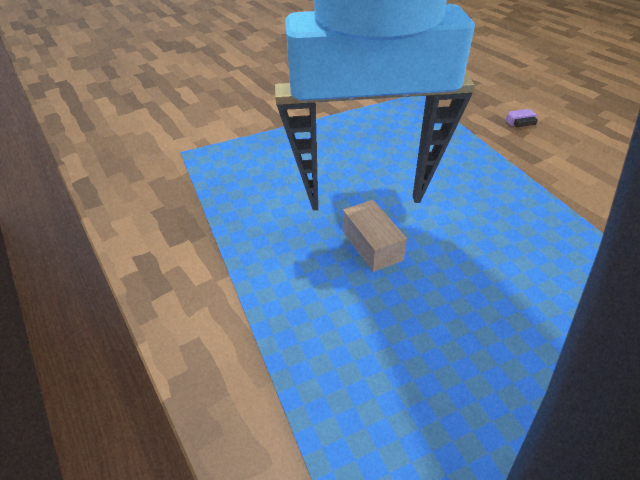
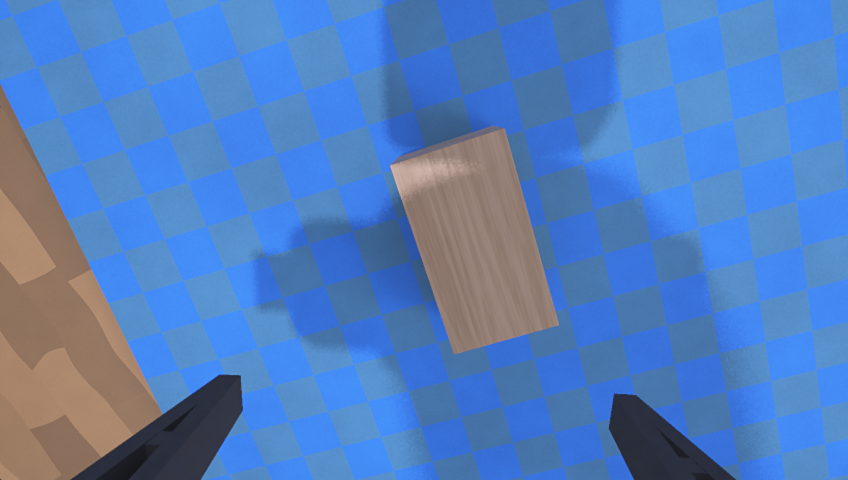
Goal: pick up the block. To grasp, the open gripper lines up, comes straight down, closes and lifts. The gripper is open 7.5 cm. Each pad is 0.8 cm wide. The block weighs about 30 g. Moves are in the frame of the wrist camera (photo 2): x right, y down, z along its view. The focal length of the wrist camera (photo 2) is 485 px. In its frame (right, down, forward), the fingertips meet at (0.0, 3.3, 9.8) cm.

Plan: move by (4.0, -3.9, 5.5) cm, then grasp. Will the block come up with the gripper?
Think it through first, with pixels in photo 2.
Open fingertips: (434, 215) and (672, 226)
Their height above the table: 0.6 cm
Way in: a finger hits the block at (417, 216).
Answer: No

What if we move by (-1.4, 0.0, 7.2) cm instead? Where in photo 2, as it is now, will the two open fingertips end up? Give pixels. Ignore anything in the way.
(277, 328) and (490, 338)
